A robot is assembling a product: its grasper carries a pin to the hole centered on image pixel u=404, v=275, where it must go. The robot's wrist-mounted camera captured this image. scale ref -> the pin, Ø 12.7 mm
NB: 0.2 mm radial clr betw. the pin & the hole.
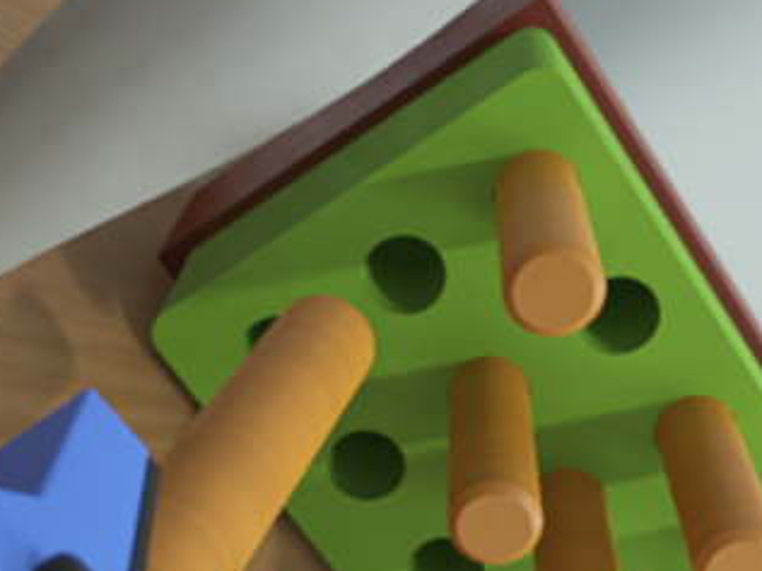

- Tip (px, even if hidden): (327, 338)
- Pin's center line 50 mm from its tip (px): (182, 539)
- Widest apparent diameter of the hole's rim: 85 px
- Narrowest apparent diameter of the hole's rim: 80 px
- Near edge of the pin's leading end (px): (332, 302)
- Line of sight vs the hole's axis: 20 deg
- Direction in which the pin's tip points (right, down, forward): [0.25, -0.42, 0.87]
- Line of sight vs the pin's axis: 28 deg
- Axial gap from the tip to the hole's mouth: 44 mm
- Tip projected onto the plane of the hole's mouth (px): (351, 229)

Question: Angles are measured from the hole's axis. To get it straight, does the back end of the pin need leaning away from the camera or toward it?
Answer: Toward the camera

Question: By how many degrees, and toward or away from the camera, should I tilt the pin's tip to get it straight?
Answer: 2 degrees, away from the camera.

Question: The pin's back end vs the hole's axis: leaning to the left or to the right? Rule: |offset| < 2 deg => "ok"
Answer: Left

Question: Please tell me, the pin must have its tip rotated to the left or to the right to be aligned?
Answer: To the left.

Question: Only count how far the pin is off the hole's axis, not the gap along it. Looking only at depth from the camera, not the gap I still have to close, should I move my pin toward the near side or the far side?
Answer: Toward the far side.

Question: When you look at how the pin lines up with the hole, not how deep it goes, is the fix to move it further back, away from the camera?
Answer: Yes
